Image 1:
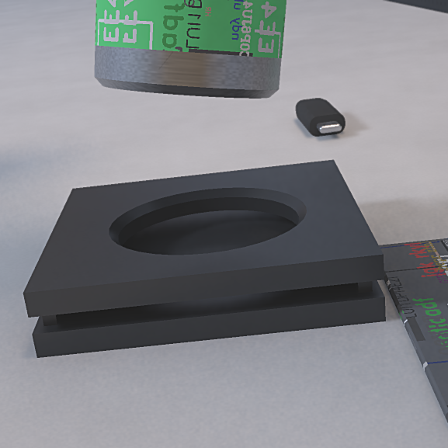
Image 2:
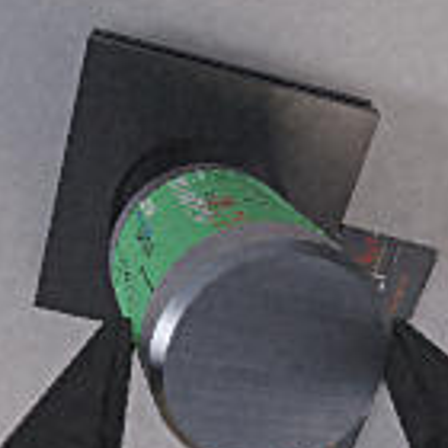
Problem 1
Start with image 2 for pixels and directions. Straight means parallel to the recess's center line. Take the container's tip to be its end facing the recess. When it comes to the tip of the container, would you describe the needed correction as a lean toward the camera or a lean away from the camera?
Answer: Toward
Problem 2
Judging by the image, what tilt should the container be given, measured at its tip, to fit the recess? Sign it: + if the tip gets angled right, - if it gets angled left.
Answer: 12°
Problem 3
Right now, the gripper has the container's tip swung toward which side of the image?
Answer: Left
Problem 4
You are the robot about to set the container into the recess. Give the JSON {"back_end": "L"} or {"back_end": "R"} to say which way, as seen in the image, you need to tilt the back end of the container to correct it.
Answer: {"back_end": "L"}
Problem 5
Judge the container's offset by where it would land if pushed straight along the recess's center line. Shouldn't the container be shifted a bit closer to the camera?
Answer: No
